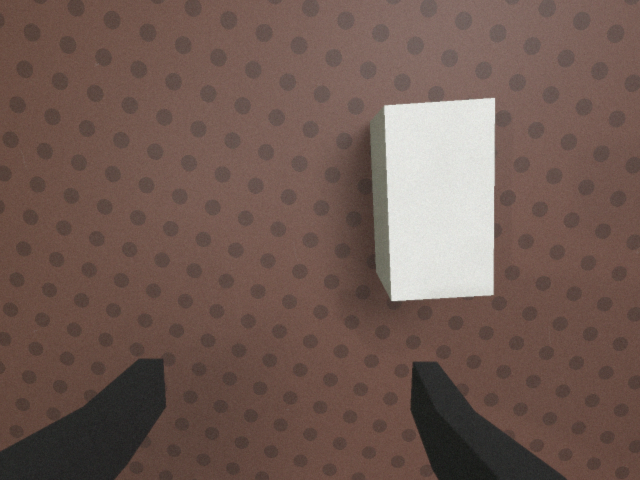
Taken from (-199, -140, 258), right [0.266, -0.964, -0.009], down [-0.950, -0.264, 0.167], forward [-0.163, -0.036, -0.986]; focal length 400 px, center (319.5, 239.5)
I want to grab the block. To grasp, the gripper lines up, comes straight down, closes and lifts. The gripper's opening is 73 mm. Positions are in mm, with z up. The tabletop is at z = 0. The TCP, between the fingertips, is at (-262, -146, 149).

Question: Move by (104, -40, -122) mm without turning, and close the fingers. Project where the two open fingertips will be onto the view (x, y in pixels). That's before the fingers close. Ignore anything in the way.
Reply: (358, 122) and (489, 123)

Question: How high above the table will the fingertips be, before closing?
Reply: 26 mm

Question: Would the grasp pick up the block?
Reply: Yes.

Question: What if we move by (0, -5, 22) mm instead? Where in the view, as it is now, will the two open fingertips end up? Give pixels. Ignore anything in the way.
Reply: (151, 435) and (452, 439)

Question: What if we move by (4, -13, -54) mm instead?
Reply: (244, 316) and (415, 318)
